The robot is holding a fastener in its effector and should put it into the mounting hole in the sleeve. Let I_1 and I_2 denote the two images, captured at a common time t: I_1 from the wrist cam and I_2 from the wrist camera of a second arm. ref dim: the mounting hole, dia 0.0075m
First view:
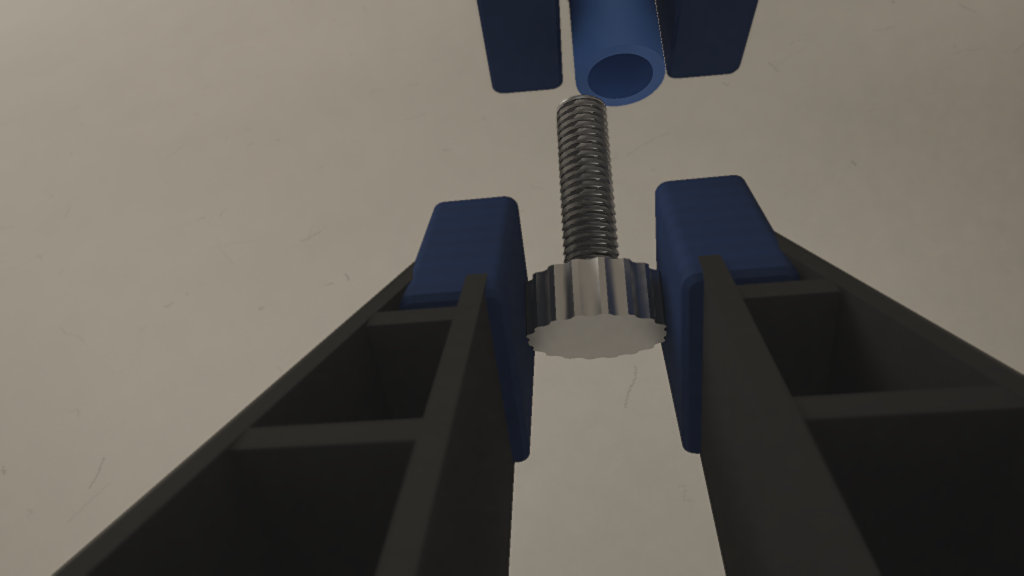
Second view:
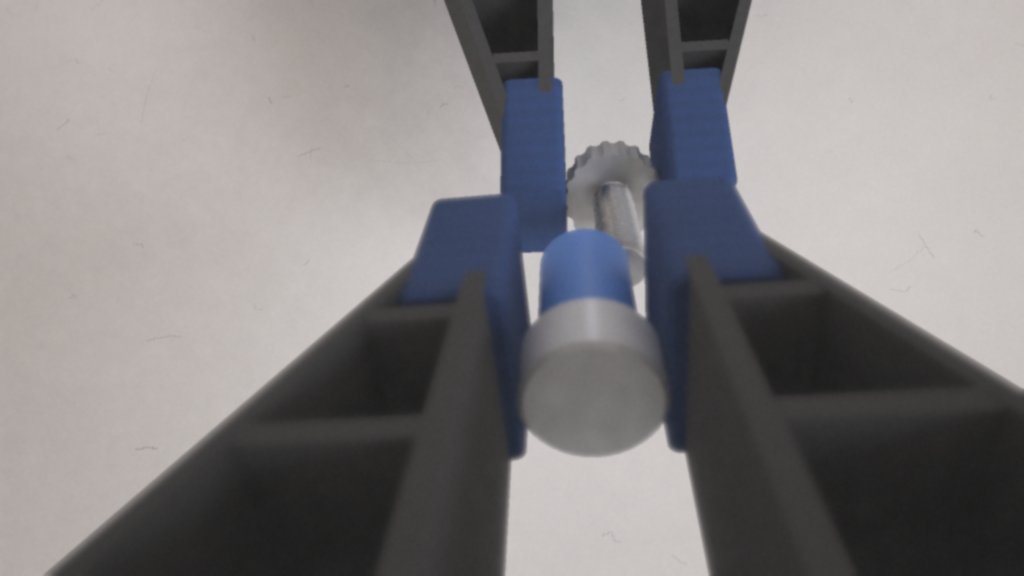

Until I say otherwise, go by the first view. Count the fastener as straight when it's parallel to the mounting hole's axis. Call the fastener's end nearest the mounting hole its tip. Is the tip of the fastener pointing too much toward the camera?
Yes
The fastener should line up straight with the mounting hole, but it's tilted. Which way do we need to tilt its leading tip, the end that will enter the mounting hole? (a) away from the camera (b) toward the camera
a
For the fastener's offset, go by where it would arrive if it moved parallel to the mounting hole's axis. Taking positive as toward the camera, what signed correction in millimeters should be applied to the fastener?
+1.6 mm
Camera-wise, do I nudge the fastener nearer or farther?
nearer
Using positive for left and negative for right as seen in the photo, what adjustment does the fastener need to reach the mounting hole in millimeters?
-4.8 mm
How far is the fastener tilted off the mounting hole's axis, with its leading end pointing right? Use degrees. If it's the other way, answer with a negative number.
1
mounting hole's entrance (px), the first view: [620, 77]
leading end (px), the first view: [581, 109]
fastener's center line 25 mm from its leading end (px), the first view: [594, 311]
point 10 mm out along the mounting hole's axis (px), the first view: [628, 148]
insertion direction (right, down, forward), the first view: [-0.03, -0.91, 0.42]
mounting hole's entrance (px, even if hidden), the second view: [584, 268]
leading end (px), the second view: [623, 268]
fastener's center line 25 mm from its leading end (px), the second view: [611, 192]
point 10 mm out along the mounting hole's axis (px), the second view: [581, 229]
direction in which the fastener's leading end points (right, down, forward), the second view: [-0.07, 0.48, -0.87]
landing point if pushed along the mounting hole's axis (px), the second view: [625, 280]
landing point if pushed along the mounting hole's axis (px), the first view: [579, 92]
